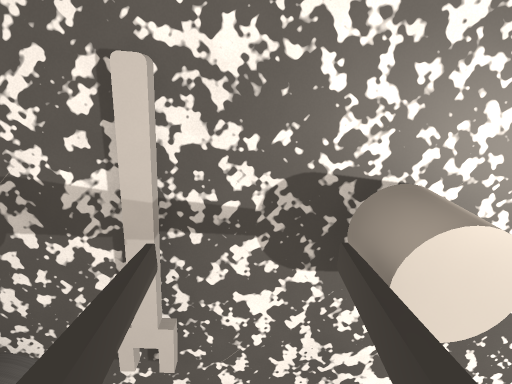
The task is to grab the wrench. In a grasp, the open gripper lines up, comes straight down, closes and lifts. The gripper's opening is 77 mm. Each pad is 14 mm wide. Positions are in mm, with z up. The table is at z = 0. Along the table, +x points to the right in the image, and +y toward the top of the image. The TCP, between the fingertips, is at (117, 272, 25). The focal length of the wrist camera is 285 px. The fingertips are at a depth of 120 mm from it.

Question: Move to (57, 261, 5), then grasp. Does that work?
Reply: Yes.

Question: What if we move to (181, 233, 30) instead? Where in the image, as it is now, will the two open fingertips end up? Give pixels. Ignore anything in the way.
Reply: (306, 334) and (473, 332)
